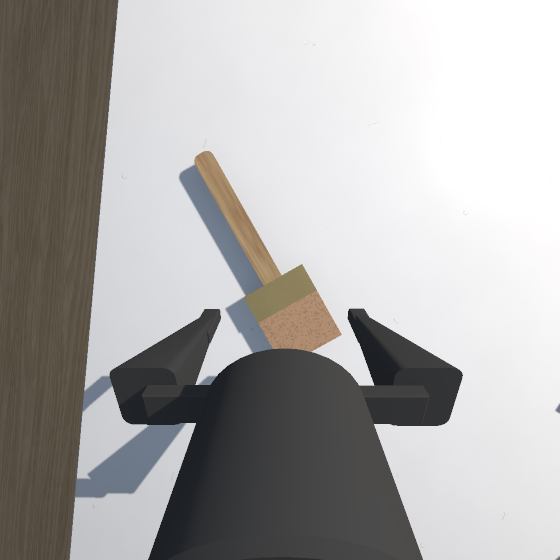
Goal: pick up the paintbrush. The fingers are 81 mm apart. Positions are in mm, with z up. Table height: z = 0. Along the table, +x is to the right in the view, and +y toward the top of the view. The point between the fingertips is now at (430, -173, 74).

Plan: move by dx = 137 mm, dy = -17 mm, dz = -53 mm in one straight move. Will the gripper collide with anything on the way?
No
